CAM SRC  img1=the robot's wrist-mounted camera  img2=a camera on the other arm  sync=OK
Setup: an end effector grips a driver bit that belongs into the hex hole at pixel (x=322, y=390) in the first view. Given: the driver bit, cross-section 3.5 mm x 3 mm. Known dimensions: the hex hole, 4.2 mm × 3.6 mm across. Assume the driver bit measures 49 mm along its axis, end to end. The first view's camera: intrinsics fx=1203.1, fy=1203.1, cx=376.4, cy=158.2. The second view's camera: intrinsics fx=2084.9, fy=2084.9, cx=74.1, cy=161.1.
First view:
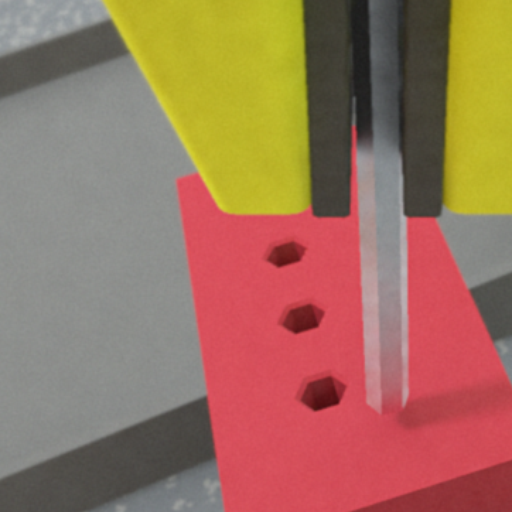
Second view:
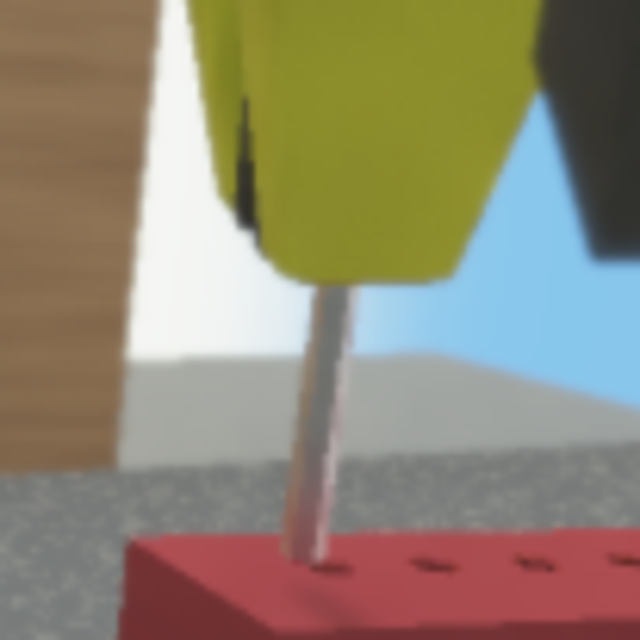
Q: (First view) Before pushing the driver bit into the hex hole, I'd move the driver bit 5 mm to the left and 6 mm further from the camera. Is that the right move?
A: No. Swing the driver bit's top 9° to the left and 5° further from the camera, pivoting on its tip. Then make that move, and guide it straight in.
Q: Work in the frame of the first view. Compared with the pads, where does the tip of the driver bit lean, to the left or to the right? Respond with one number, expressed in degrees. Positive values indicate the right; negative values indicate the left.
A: +1
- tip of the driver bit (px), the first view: (387, 400)
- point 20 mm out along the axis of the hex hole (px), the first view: (262, 205)
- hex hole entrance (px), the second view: (328, 567)
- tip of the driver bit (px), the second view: (301, 557)
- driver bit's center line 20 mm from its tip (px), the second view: (333, 310)
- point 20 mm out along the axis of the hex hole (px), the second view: (356, 320)
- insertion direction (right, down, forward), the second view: [-0.10, 0.99, 0.07]
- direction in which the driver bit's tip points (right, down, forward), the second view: [-0.09, 0.96, 0.26]
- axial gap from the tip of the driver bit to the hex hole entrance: 2 mm
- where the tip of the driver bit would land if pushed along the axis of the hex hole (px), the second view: (298, 586)
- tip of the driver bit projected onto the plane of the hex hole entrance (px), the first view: (393, 420)
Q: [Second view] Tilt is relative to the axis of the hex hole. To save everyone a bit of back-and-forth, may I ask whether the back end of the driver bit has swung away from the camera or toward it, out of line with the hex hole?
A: Toward
